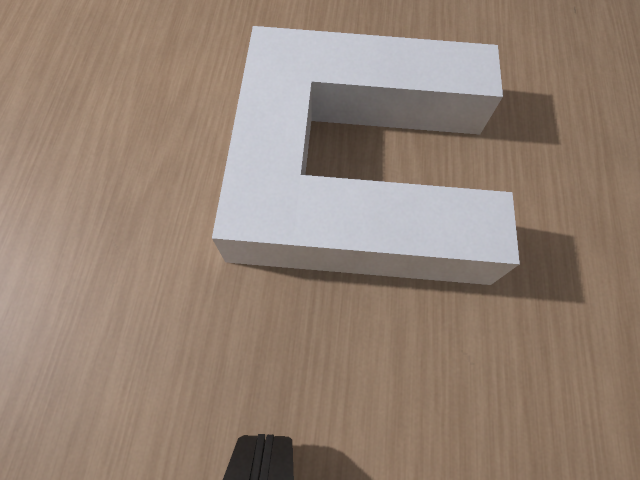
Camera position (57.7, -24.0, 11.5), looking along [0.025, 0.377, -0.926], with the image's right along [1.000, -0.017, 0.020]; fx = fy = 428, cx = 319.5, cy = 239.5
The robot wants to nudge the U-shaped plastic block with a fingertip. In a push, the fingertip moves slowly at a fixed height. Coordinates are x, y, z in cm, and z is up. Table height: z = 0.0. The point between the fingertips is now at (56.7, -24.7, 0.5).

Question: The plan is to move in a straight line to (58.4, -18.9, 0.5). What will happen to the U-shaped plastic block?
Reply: It slides along with almost no turn.
